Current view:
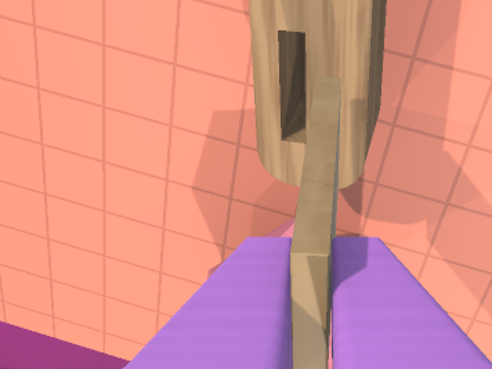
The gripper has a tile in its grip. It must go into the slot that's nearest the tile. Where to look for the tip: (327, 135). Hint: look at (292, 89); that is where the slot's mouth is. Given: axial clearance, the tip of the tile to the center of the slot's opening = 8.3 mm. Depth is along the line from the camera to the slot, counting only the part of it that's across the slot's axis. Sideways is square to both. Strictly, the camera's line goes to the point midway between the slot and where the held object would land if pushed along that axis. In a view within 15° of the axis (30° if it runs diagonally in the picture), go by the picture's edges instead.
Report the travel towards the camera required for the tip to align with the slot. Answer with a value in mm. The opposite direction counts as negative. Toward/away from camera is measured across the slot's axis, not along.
1.3
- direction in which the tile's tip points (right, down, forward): [0.05, -0.48, 0.87]
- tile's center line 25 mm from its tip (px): (320, 207)
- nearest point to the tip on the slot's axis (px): (282, 109)
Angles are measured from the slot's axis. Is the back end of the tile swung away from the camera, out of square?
No
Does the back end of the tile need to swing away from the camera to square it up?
Yes
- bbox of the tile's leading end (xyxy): [315, 76, 341, 189]
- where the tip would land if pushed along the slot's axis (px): (335, 114)
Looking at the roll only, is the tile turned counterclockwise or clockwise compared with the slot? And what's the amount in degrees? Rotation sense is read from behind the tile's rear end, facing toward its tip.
0 deg
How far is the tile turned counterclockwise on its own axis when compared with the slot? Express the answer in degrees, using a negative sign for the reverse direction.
0
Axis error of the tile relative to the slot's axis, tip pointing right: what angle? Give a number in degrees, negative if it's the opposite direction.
-7
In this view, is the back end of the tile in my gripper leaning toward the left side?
No
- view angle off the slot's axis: 32 deg
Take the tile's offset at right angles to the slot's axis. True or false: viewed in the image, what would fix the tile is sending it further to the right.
False
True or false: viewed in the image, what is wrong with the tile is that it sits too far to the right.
True
